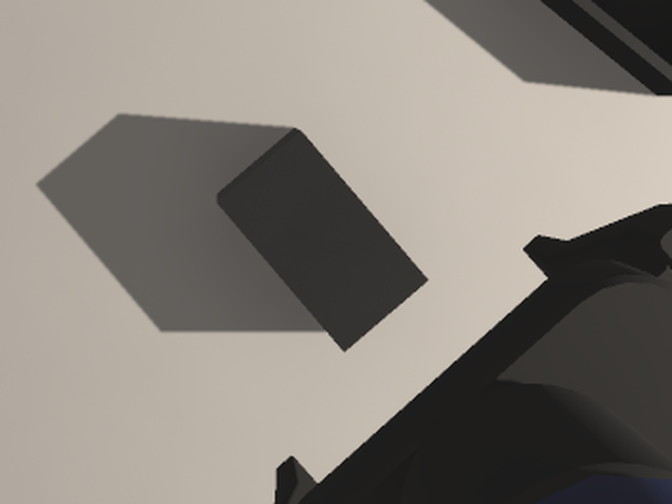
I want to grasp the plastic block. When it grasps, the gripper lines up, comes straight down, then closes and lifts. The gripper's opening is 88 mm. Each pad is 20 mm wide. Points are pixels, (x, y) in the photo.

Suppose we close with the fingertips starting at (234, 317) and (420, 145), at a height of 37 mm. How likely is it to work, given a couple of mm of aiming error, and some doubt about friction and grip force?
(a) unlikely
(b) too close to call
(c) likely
c
